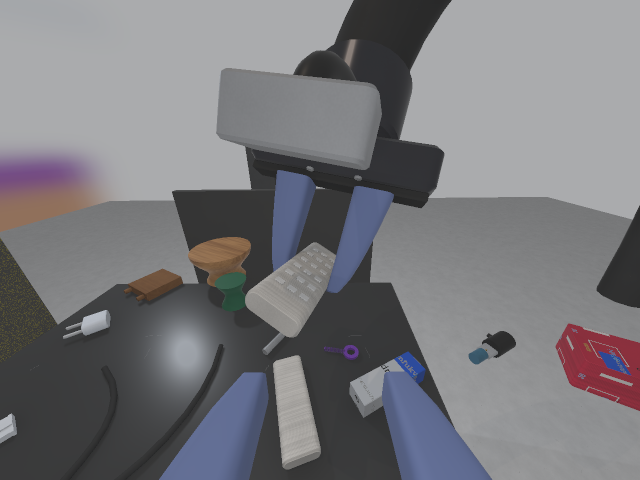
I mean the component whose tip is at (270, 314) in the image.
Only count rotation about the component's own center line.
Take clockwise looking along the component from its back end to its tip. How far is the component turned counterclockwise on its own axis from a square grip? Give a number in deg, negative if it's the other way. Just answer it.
20
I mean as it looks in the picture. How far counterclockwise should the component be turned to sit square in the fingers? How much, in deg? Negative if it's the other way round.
20
